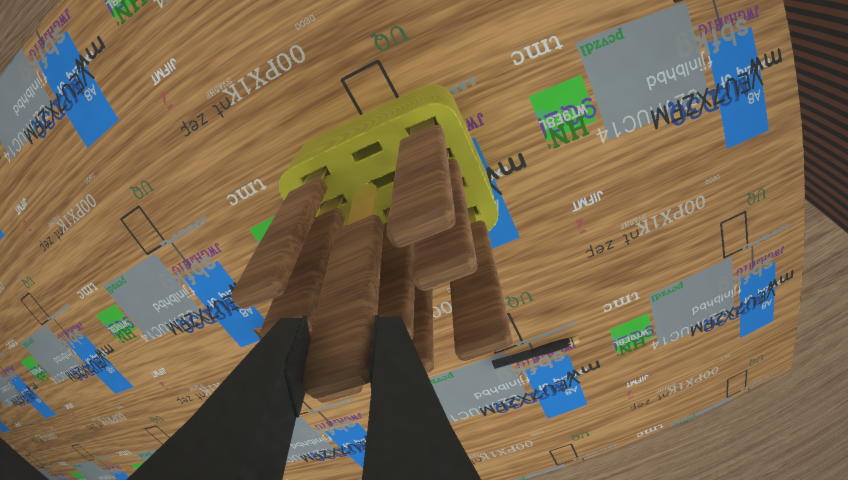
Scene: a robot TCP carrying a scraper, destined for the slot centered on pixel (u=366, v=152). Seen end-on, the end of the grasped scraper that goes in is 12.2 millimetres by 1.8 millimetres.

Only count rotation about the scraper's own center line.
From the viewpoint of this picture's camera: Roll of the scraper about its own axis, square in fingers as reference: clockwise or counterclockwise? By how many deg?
counterclockwise, 23.9°
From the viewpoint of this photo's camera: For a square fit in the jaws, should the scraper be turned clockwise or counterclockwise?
clockwise
